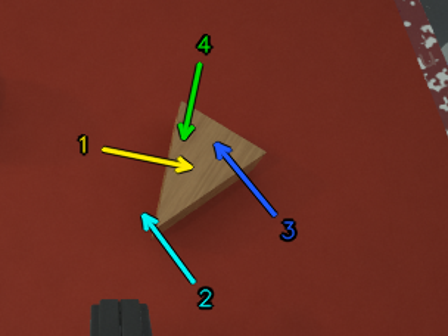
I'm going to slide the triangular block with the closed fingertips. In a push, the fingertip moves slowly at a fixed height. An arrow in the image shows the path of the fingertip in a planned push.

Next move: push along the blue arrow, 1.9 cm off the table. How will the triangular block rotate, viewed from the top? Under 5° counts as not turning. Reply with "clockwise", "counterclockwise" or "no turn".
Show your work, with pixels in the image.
The push goes from (274, 214) to (216, 144).
In the image, it goes mostly up.
The center of mass is at (196, 168).
The push's line passes right of the center of mass.
Pushing up, right of the center of mass, turns it counterclockwise.
Answer: counterclockwise
